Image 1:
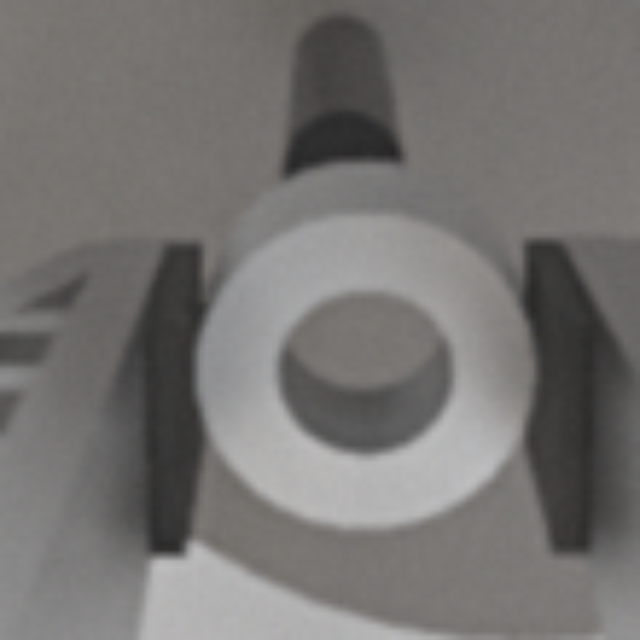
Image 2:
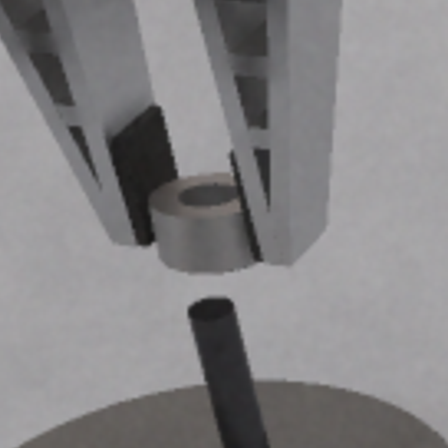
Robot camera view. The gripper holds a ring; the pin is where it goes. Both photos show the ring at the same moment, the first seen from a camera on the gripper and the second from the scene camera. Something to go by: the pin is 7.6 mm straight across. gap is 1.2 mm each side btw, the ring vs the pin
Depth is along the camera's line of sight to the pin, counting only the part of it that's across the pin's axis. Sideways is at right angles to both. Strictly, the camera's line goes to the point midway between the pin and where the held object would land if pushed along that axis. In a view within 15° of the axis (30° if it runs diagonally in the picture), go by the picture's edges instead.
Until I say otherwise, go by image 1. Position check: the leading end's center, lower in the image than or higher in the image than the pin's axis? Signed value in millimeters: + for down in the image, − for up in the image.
7.2
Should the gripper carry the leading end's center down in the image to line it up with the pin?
no
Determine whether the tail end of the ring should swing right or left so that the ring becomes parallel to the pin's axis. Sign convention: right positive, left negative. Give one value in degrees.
0
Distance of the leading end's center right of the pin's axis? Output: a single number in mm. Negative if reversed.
1.1
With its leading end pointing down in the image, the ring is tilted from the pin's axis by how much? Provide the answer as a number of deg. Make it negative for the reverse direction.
-7
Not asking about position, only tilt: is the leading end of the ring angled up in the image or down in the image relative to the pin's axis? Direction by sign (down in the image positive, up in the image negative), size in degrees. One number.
-7
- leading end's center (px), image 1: (363, 310)
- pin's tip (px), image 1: (343, 171)
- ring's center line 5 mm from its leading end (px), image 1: (364, 341)
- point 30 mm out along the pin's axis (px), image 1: (347, 281)
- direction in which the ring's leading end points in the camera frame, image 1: [0.00, -0.29, 0.96]
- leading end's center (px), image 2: (218, 251)
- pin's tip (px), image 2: (210, 308)
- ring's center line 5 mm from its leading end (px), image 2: (213, 222)
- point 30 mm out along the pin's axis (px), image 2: (168, 143)
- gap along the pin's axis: 6.4 mm
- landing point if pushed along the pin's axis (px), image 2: (226, 284)
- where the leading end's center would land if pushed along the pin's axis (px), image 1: (362, 286)
